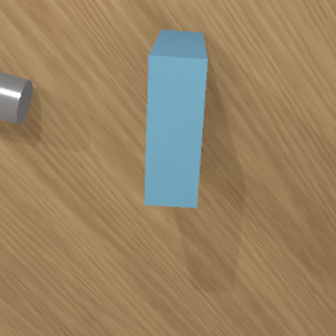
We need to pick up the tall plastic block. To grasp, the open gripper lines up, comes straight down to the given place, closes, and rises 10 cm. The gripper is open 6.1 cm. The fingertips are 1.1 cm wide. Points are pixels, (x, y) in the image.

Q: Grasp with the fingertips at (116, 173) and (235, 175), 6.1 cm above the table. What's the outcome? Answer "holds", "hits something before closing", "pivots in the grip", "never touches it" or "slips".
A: holds
